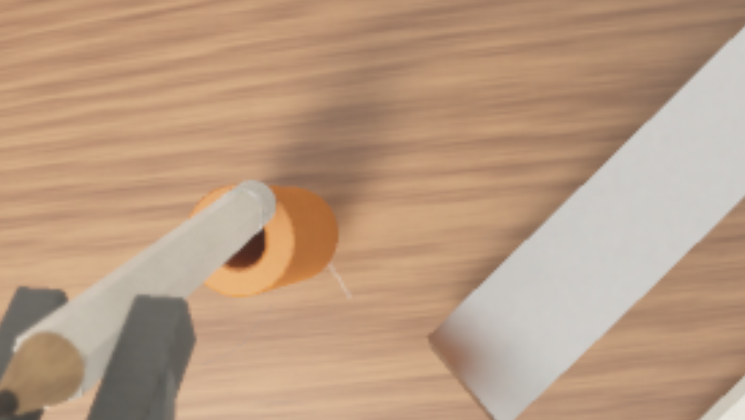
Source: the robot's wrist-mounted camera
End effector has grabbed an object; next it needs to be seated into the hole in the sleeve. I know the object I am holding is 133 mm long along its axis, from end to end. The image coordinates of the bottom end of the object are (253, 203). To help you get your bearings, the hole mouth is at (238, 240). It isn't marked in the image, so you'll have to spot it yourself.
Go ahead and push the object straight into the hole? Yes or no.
No. Tilt the object's rear end 2 degrees left and 8 degrees up in the image, pivoting on its leading end. Shift the object 3.3 mm left and 7.0 mm down in the image. Then slide it straight in.
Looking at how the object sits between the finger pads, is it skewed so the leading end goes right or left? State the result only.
left
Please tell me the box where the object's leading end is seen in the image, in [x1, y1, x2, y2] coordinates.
[234, 185, 271, 222]
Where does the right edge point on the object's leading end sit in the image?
(271, 203)
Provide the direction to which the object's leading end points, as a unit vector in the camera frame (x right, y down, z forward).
[0.04, -0.17, 0.98]
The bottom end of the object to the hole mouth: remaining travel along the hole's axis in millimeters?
Unclear from nearly end-on: roughly 0 to 20 mm. A look from the side would settle it.
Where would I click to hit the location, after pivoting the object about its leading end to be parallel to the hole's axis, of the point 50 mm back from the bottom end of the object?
(179, 203)
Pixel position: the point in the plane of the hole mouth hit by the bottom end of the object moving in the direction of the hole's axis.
(255, 203)
